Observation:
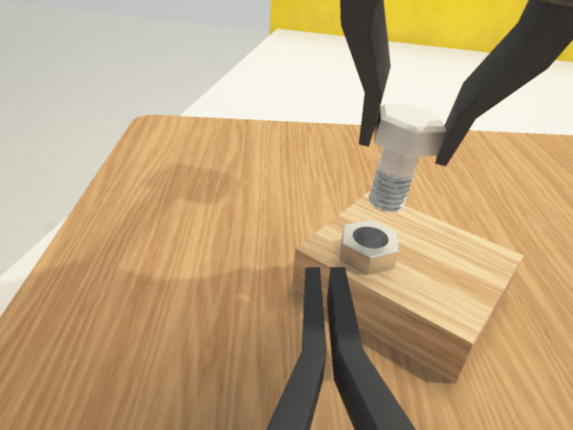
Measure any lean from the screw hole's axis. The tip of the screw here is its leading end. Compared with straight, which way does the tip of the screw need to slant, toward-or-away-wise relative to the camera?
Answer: Away from the camera

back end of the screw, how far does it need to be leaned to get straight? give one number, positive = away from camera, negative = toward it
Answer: -2°

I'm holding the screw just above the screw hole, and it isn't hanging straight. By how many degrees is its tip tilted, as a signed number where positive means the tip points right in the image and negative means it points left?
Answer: -5°

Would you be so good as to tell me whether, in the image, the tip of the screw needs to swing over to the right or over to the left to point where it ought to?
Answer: It needs to swing 5° over to the right.

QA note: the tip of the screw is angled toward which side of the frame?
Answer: Left

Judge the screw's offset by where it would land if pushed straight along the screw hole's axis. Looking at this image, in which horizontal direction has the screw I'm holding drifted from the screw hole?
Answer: To the right.

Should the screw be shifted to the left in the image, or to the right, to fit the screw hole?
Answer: It should be shifted to the left.
